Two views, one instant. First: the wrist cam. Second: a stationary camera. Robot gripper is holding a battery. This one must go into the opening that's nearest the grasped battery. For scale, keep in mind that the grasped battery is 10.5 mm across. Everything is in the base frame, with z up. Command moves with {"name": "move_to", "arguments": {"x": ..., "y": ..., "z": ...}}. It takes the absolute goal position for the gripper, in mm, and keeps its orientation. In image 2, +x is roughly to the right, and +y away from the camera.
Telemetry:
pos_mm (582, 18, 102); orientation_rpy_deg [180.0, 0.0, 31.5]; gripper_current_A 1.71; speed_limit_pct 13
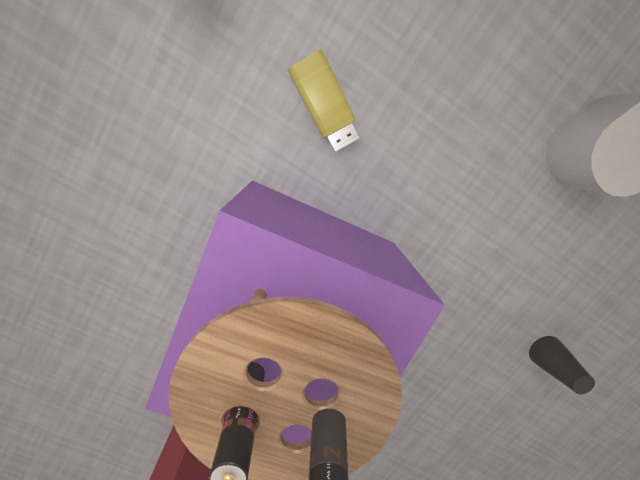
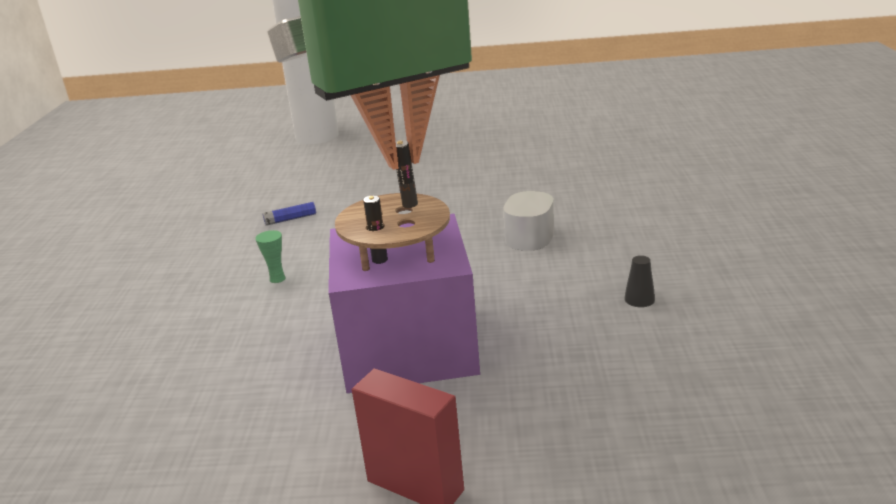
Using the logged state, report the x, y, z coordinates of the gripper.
(582, 18, 102)
